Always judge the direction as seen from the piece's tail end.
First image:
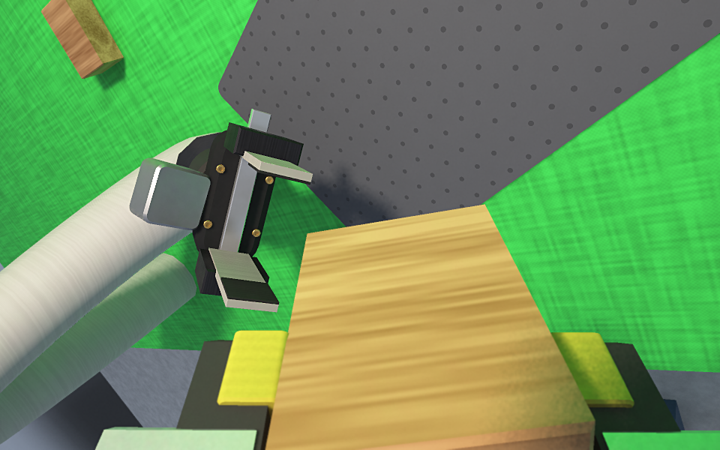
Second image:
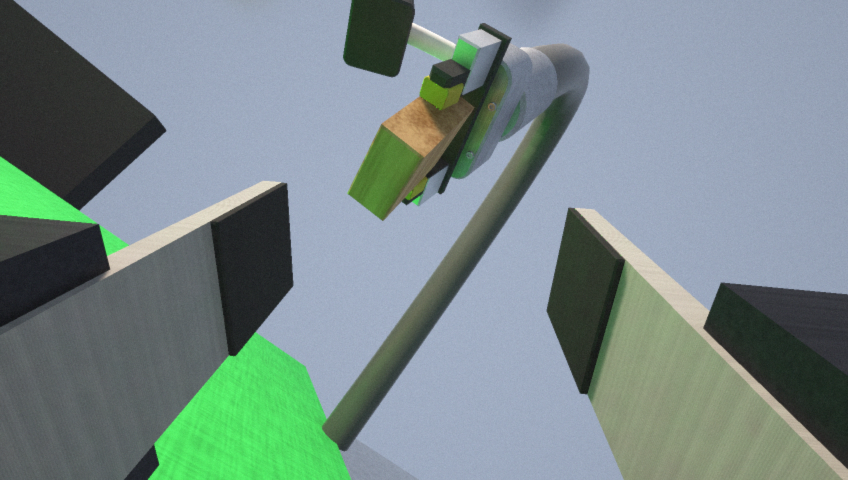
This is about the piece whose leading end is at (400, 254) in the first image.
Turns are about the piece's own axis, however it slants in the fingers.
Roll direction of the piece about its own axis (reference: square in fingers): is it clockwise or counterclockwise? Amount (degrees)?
counterclockwise, 11°
